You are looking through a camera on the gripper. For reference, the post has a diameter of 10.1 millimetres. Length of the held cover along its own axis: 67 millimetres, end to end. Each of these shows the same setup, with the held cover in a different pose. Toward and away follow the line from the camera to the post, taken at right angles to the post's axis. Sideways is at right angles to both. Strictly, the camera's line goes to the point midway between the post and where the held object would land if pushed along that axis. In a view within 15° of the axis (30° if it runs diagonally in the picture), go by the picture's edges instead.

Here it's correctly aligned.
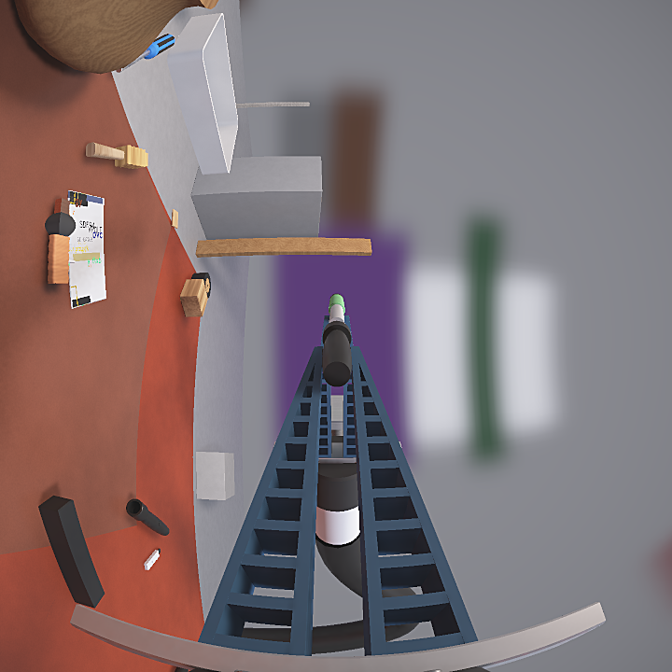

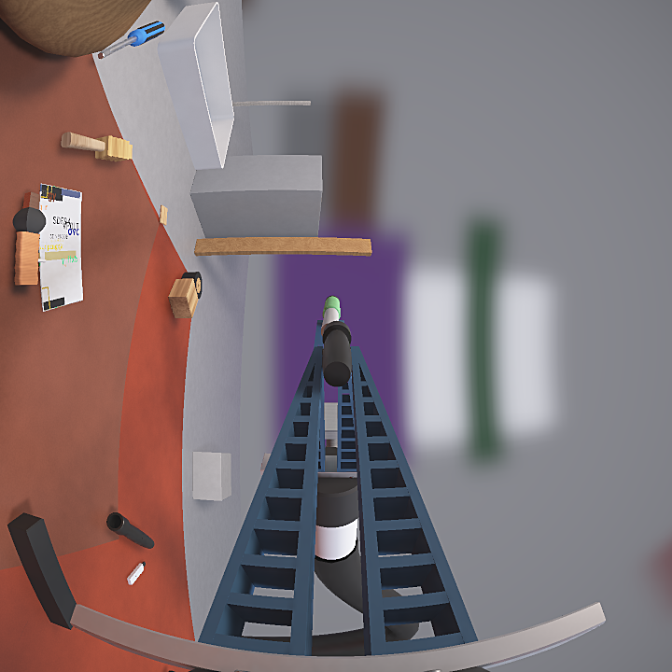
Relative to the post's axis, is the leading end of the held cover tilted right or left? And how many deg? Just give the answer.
0°
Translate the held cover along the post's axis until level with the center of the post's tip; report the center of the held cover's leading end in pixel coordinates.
[336, 332]
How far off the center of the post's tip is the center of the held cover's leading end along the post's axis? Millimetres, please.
Can't tell exactly from nearly end-on: probably 0 to 9 mm. A side view would settle it.

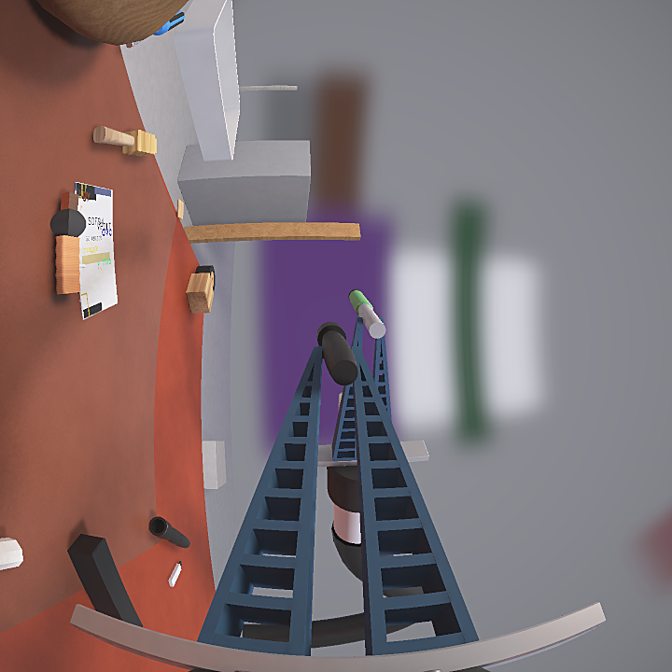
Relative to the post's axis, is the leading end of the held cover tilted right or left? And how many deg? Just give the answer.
Left, 4°
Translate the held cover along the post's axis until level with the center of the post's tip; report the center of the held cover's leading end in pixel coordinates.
[329, 328]
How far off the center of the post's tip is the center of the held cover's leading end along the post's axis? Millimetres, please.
14.0 mm

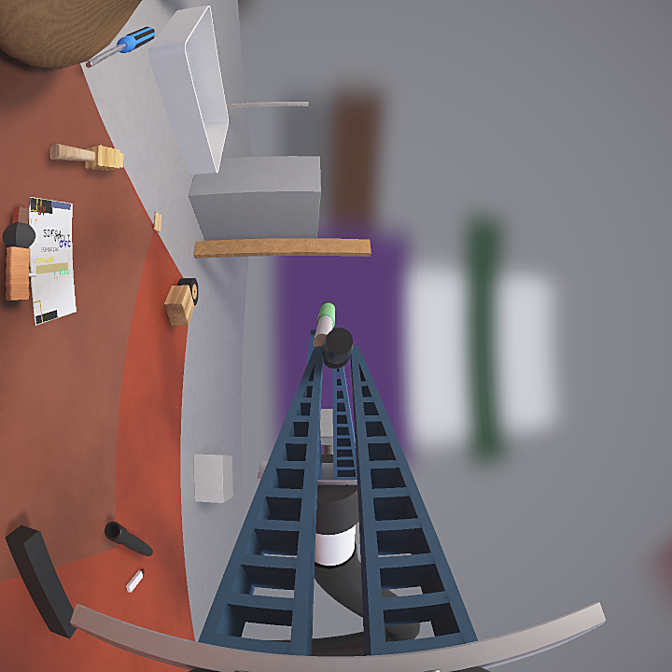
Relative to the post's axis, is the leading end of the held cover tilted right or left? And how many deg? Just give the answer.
Left, 2°
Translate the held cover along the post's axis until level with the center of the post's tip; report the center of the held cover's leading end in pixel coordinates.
[335, 354]
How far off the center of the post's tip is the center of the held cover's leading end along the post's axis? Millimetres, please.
Can't tell exactly from nearly end-on: probably 0 to 8 mm. A side view would settle it.

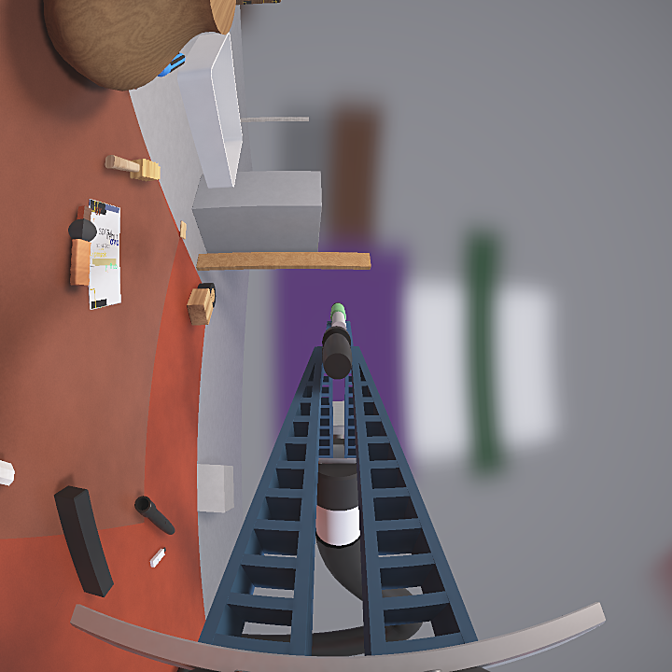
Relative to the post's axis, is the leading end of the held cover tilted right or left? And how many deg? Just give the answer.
0°
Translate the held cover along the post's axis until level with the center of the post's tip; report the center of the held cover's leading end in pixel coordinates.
[336, 327]
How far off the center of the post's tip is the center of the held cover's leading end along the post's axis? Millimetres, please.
Can't tell exactly from nearly end-on: probably 23 to 48 mm. A side view would settle it.

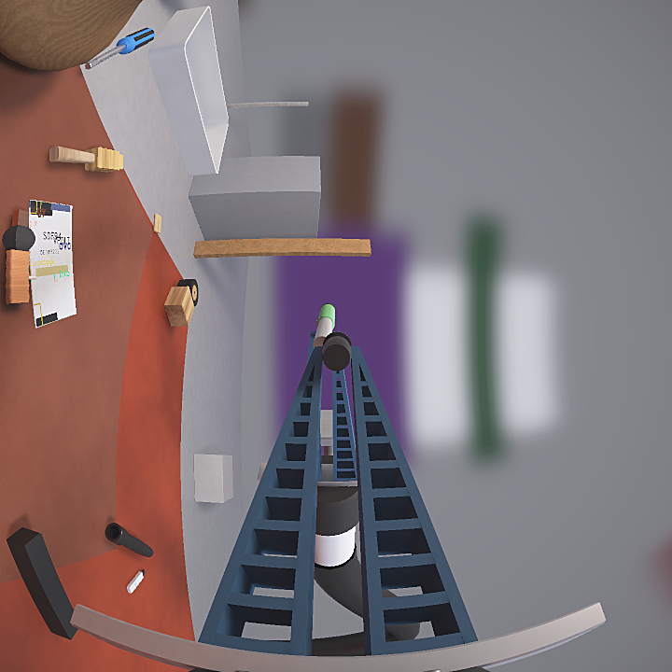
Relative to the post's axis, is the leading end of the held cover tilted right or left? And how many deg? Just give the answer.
0°
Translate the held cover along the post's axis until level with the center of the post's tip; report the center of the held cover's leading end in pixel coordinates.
[337, 344]
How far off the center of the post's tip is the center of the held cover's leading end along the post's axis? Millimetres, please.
Can't tell exactly from nearly end-on: probably 0 to 6 mm. A side view would settle it.

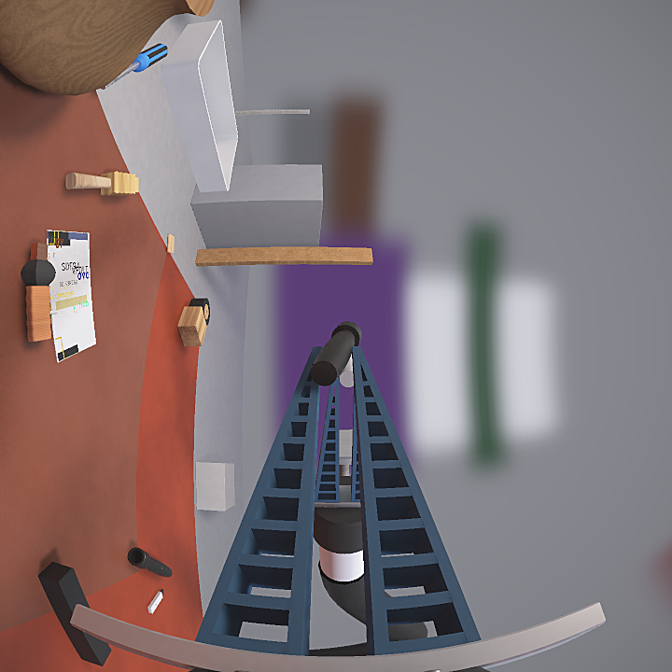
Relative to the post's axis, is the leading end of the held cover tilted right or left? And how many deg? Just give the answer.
Right, 9°
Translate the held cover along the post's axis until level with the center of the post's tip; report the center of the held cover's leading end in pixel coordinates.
[348, 333]
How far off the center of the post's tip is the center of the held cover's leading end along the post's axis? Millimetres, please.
1.8 mm
